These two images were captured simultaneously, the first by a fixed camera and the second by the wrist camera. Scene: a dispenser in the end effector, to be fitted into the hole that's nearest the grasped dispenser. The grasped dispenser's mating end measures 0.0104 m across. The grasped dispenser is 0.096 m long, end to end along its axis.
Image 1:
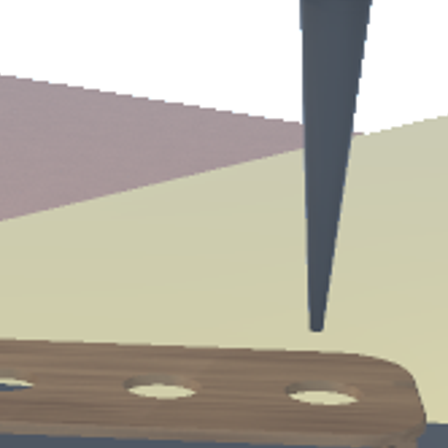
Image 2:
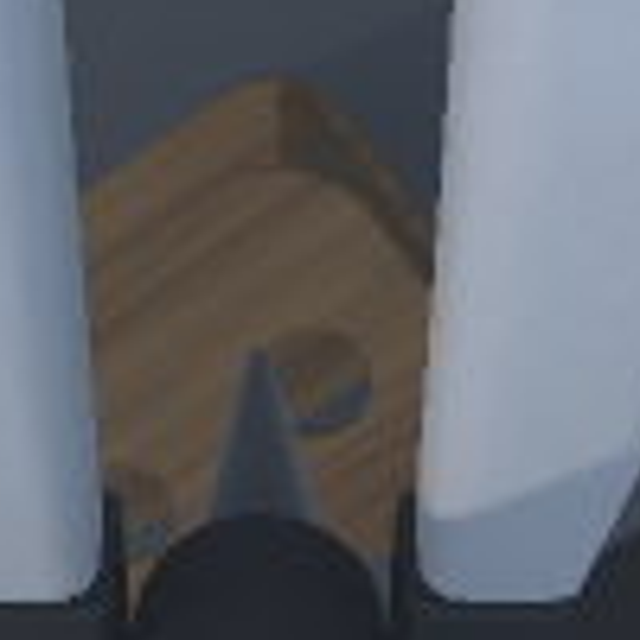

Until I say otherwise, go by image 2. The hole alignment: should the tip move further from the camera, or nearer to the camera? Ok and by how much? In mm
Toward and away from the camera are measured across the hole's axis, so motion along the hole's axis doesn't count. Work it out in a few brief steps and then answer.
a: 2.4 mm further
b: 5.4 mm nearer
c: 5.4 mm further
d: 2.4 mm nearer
Image 2: tip at (258, 357), hole at (313, 383)
Image 1: tip at (315, 329), hole at (323, 392)
Let g be the gap along the axis, d the offset away from image 2's camera, and s the offset to the right in image 2
s ≈ -4.9 mm
In image 2 it looks -2.7 mm out along the axis: 0.35 g + 0.94 d + 0.04 s = -2.7
In image 1 it looks 9.1 mm out along the axis: 0.95 g - 0.26 d - 0.15 s = 9.1
Solving: g = 7.3 mm, d = -5.4 mm
=> c

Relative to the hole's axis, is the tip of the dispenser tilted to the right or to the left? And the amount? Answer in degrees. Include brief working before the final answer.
Tip at (258, 357)
50 mm back along its center line: (259, 625)
If it were straight, that would be at (259, 625)
The difference has a component of 0.0 px to the right
At about 16.11 px/mm, that's 0.0 / 16.11 = 0.0 mm
Its rear end leans asin(0.0 / 50) = 0° that way
=> 0 deg

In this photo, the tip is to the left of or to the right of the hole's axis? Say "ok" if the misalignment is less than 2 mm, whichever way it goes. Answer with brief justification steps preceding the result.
Tip at (258, 357), hole at (313, 383)
Gap along the axis ≈ 7.3 mm
Pushed straight in, it lands at (258, 332)
Its miss has a component of 52.7 px to the left
Scale that way ≈ 10.65 px/mm
Offset = 52.7 / 10.65 = 4.9 mm
=> Left
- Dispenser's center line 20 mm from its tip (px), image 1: (323, 196)
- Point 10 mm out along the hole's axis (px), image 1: (327, 325)
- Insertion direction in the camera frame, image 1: [-0.04, 0.95, 0.29]
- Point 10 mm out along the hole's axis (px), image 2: (317, 421)
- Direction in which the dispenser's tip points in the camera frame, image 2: [-0.01, -0.53, 0.84]
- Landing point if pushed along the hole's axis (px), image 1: (313, 377)
